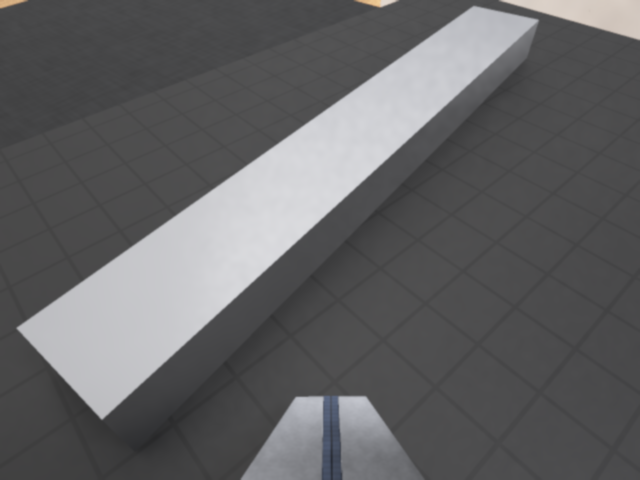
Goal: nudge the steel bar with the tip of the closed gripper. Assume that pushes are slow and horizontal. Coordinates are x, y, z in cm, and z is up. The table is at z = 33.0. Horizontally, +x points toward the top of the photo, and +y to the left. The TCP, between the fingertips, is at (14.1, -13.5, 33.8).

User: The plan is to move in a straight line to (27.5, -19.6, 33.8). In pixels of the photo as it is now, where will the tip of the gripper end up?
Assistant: (460, 109)

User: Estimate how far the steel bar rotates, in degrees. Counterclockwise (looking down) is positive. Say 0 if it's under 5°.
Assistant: 0
